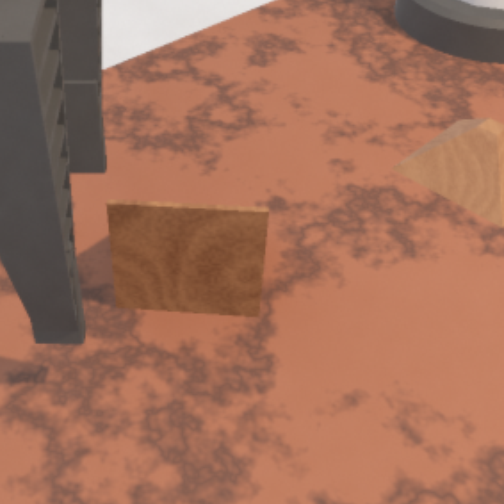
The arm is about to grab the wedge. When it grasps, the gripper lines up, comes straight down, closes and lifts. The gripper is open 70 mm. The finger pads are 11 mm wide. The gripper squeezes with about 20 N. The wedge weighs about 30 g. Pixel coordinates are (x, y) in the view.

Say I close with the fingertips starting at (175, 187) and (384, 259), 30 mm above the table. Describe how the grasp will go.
It slips out as the fingers close.
